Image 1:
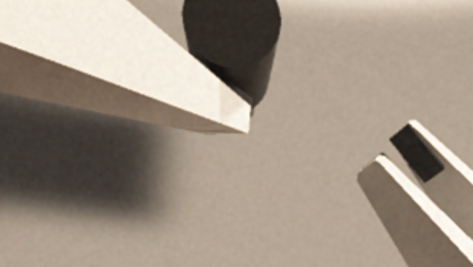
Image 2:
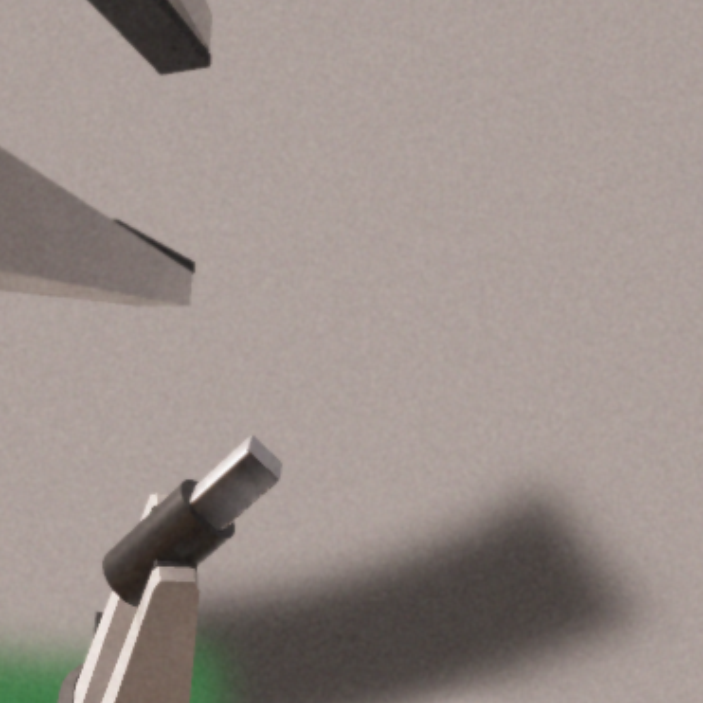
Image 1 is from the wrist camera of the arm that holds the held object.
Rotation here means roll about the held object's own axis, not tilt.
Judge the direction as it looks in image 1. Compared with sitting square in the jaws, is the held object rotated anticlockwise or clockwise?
Anticlockwise
